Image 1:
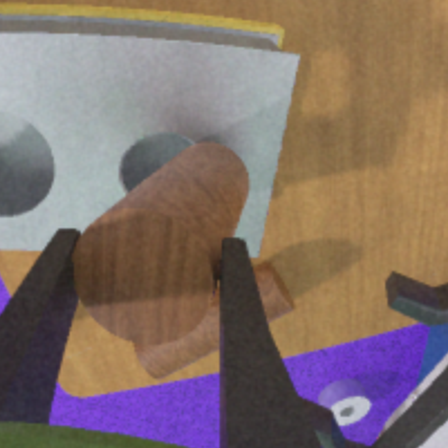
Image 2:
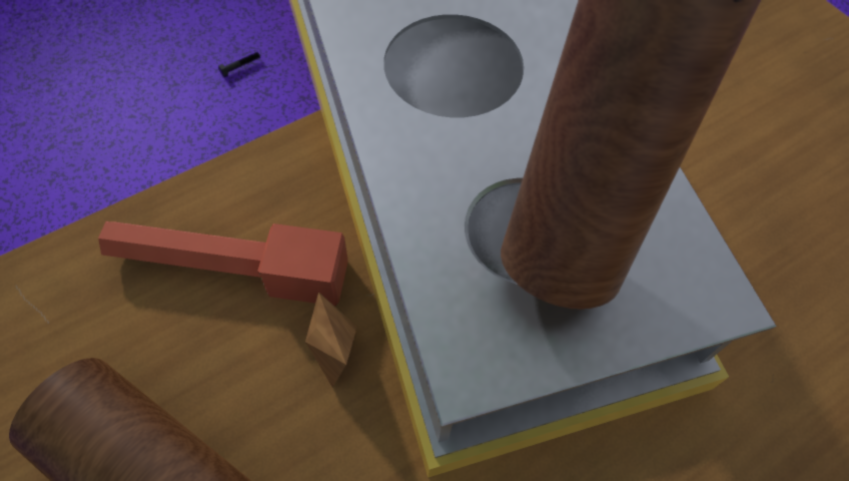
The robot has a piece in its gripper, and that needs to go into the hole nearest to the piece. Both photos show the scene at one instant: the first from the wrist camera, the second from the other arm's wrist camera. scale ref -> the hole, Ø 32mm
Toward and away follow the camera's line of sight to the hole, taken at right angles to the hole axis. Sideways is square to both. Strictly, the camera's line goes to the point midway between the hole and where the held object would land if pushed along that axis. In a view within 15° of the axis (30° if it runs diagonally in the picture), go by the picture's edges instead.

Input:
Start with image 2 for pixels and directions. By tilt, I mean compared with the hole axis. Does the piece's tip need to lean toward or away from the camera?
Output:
It needs to lean away from the camera.
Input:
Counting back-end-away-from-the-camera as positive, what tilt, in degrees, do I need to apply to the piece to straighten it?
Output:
-22 degrees
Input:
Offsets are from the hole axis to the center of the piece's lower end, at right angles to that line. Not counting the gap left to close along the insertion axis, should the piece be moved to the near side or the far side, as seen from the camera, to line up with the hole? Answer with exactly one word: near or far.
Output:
far
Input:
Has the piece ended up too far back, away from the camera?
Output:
No
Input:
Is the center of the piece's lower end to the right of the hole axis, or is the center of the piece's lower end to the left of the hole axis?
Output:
right
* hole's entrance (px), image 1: (163, 173)
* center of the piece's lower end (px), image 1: (208, 183)
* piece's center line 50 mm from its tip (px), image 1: (179, 223)
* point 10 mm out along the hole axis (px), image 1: (164, 185)
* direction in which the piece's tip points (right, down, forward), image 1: [0.03, -0.30, 0.95]
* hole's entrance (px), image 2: (526, 229)
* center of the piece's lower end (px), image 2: (560, 264)
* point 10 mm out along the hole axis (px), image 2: (532, 209)
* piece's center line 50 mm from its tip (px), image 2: (632, 82)
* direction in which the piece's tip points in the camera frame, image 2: [-0.16, 0.76, 0.63]
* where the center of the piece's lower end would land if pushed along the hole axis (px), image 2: (553, 279)
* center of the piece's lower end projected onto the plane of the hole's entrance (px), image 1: (205, 172)
